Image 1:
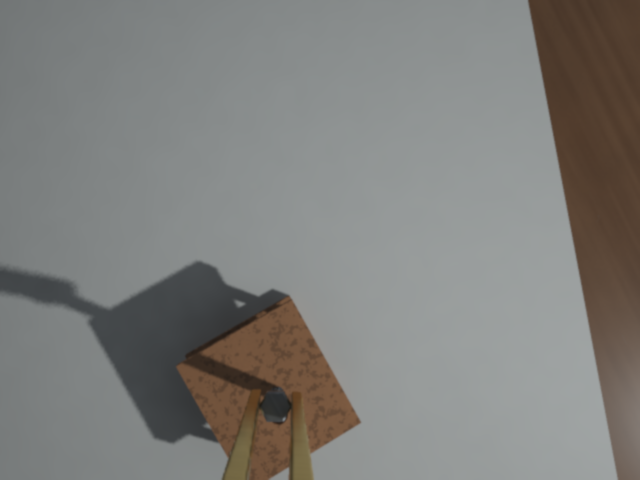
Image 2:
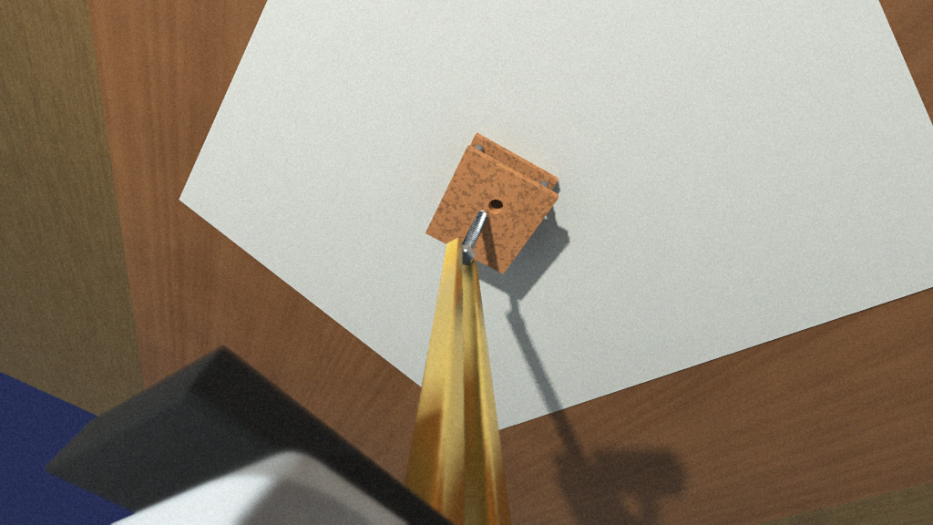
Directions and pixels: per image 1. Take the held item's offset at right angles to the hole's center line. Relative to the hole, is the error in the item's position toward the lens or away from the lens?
Toward the lens
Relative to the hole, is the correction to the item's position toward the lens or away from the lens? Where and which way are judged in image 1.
Away from the lens
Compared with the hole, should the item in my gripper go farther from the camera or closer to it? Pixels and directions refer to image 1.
It should go farther from the camera.
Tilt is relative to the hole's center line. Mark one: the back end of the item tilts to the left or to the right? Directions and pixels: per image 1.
left
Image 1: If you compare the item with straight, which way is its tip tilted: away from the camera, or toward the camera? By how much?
Away from the camera, 8 degrees
